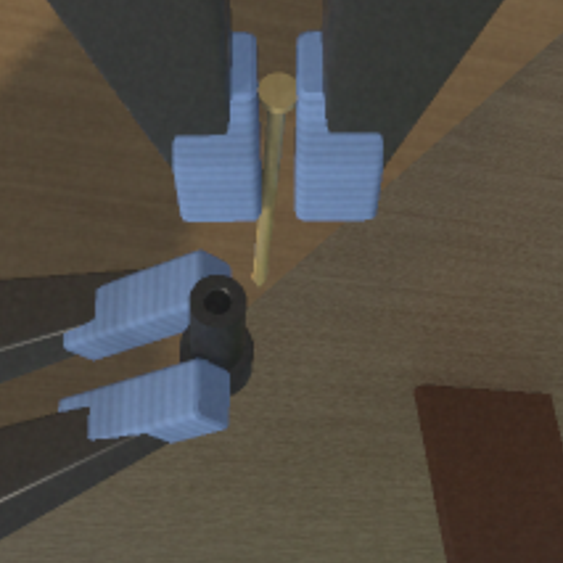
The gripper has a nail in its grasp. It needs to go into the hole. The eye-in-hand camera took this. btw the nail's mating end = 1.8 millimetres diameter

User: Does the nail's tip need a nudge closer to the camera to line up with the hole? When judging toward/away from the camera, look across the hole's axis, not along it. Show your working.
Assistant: Tip at (259, 286), hole at (217, 300)
Gap along the axis ≈ 9.7 mm
Pushed straight in, it lands at (256, 316)
Its miss has a component of 13.2 px closer to the camera
Scale that way ≈ 6.9 px/mm
Offset = 13.2 / 6.9 = 1.9 mm
Answer: no
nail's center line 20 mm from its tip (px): (266, 213)
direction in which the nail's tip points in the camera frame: [-0.01, 0.44, 0.90]
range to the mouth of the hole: 18.4 cm
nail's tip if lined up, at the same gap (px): (218, 270)
